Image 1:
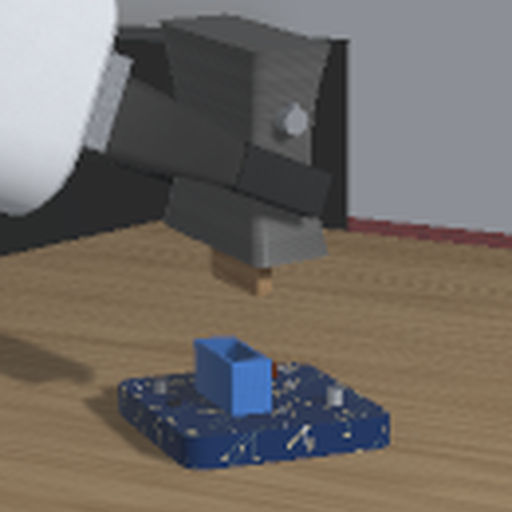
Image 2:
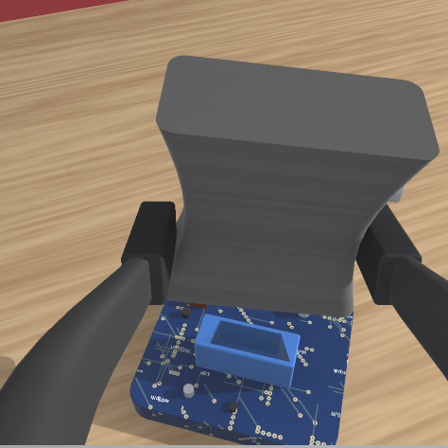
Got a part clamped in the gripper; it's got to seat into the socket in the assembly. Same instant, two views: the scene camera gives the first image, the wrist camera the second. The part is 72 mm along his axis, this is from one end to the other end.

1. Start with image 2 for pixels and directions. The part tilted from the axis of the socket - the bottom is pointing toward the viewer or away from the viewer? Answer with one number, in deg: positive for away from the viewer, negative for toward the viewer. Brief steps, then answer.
Bottom at (252, 297)
50 mm back along its center line: (279, 182)
If it were straight, that would be at (259, 171)
The difference has a component of 8.1 px toward the viewer
At about 2.93 px/mm, that's 8.1 / 2.93 = 2.8 mm
Its rear end leans asin(2.8 / 50) = 3° that way, so its bottom points away from the viewer
=> 3

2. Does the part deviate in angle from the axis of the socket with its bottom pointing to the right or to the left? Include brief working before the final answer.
Bottom at (252, 297)
50 mm back along its center line: (279, 182)
If it were straight, that would be at (259, 171)
The difference has a component of 20.4 px to the right
At about 4.37 px/mm, that's 20.4 / 4.37 = 4.7 mm
Its rear end leans asin(4.7 / 50) = 5° that way, so its bottom points to the left
=> Left

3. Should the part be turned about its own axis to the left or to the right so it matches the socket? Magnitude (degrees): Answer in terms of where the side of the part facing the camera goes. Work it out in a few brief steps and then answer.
Across its bottom, its midline runs from (213, 293) to (290, 301)
Matched to the socket, that would run from (214, 287) to (289, 307)
So it's rolled about 12° to the right
=> Left, 12°

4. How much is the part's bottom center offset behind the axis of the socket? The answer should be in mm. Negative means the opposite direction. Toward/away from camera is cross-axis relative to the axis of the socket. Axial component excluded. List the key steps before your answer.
Image 2: bottom at (252, 297), socket at (247, 338)
Image 1: bottom at (244, 285), socket at (232, 349)
Let g be the gap along the axis, d the offset away from image 2's camera, and s the offset to the right in image 2
s ≈ 0.8 mm
In image 2 it looks 12.4 mm out along the axis: 0.51 g + 0.86 d = 12.4
In image 1 it looks 17.9 mm out along the axis: 0.97 g + 0.12 d - 0.2 s = 17.9
Solving: g = 18.2 mm, d = 3.6 mm
=> 3.6
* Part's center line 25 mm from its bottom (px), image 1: (244, 199)
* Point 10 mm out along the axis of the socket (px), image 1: (232, 314)
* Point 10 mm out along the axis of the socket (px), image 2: (248, 322)
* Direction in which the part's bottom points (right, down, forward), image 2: [-0.09, 0.62, 0.78]
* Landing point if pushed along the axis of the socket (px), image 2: (250, 329)
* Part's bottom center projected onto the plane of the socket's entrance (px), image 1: (245, 348)

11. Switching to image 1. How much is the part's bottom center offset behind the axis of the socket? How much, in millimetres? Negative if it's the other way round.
1.1

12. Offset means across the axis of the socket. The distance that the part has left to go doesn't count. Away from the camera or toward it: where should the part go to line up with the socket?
Toward it
